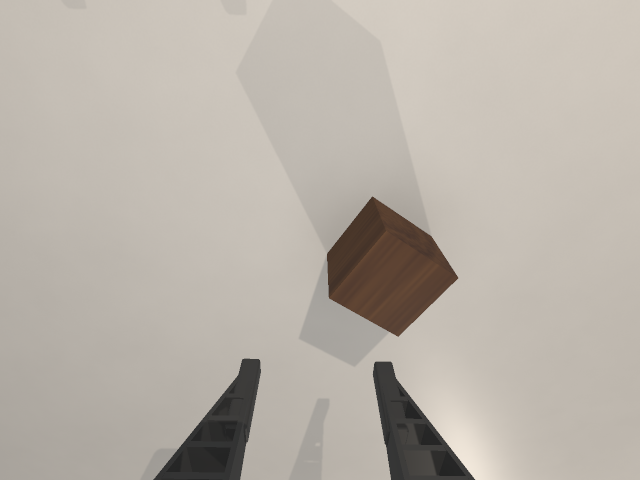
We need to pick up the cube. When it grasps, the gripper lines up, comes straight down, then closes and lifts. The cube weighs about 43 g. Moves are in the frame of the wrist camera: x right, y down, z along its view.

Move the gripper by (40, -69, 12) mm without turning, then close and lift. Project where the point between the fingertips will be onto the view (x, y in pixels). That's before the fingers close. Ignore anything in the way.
(402, 210)

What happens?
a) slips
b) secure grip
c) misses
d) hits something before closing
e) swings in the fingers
a
